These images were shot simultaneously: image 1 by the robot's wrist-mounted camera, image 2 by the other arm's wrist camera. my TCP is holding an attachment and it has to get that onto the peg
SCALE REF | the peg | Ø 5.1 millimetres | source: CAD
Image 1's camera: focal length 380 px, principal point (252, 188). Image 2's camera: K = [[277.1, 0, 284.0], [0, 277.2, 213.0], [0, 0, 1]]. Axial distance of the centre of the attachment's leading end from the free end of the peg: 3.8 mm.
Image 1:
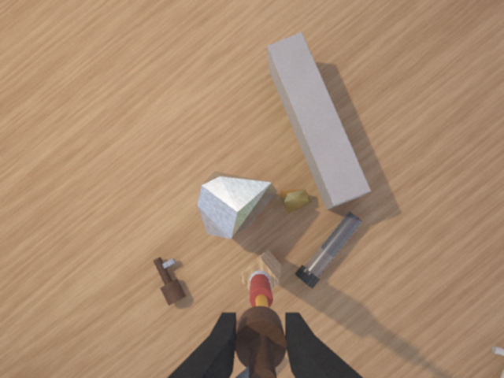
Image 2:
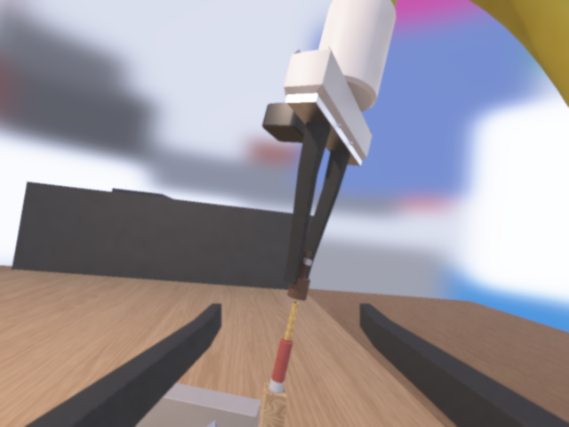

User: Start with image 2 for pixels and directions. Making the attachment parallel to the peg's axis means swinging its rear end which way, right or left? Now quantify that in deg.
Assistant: 0 deg
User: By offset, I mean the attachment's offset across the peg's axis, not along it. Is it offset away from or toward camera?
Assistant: Toward
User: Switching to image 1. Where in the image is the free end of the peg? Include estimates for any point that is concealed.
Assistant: (263, 323)
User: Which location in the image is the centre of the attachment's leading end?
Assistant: (259, 328)
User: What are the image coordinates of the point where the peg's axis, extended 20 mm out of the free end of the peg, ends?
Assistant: (265, 345)
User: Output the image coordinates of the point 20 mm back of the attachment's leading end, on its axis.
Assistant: (261, 351)
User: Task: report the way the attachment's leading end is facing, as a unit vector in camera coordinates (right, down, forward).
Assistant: [0.00, 0.02, 1.00]
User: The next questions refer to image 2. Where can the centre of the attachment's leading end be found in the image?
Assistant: (296, 297)
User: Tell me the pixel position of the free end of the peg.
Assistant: (295, 301)
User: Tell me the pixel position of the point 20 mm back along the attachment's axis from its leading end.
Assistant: (302, 273)
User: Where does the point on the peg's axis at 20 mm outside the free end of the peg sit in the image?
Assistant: (301, 277)
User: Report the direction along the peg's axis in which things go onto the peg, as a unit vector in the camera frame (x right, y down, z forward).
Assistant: [-0.23, 0.97, -0.09]
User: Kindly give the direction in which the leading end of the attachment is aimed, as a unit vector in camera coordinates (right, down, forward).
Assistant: [-0.23, 0.97, -0.09]
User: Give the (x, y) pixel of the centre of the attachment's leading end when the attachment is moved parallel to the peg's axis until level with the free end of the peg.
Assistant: (295, 302)
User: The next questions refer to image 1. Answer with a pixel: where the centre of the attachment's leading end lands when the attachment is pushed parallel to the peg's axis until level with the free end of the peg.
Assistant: (259, 324)
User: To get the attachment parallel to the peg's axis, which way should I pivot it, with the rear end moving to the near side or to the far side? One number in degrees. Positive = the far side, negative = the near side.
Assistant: 0
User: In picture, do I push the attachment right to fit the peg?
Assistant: Yes
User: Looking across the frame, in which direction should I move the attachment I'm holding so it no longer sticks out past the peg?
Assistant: To the right.
